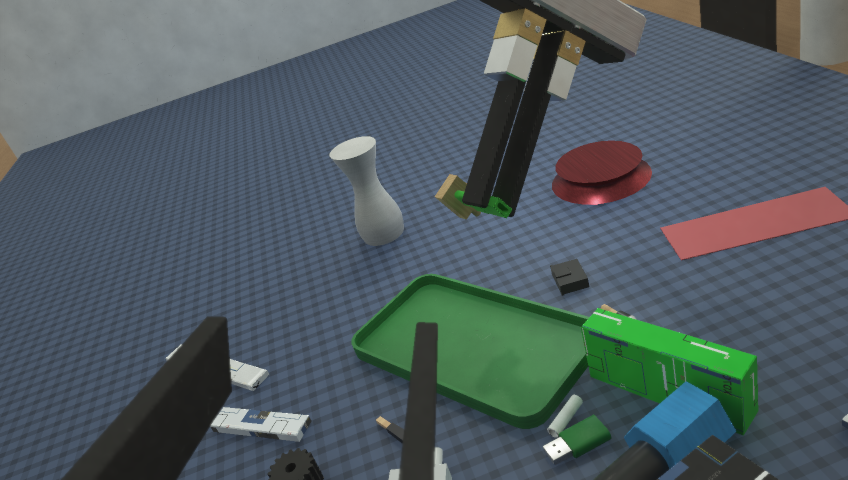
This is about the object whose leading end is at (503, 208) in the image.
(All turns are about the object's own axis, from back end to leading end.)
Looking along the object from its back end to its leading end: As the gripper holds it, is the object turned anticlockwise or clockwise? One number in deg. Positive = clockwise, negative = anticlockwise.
-18
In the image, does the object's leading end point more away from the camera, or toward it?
Toward
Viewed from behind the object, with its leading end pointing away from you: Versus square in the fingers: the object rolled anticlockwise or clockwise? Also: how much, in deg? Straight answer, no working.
18 degrees anticlockwise
